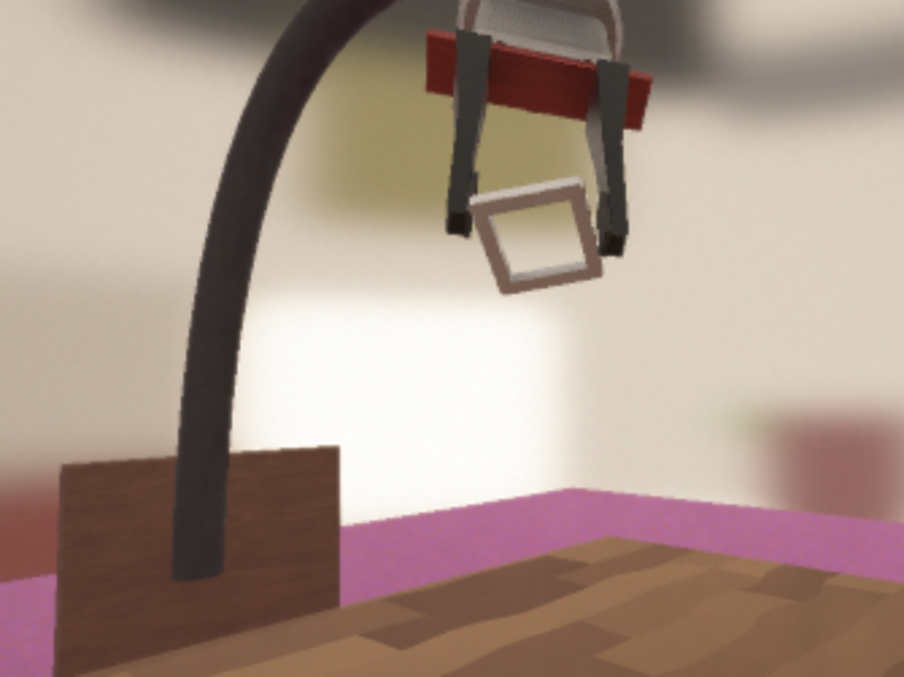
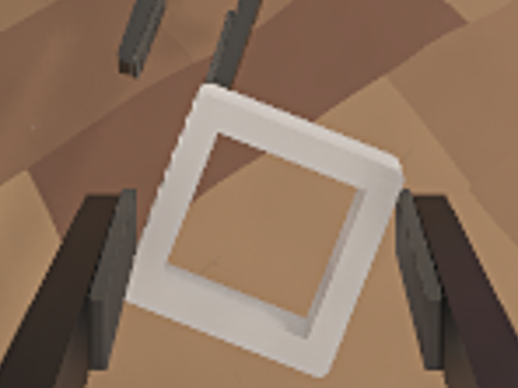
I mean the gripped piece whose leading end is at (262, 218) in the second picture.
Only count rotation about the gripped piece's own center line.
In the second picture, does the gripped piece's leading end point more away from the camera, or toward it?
Away
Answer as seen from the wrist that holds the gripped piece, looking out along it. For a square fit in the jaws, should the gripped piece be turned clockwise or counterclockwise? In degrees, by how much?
Counterclockwise, 22°
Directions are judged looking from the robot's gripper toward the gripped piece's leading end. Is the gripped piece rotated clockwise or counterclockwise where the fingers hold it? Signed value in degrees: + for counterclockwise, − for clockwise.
-22
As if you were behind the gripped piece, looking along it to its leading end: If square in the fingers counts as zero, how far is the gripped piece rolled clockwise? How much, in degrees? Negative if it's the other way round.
22
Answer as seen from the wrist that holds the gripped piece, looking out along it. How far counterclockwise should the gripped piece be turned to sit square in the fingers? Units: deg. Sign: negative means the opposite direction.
22
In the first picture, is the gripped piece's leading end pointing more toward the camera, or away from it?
Toward
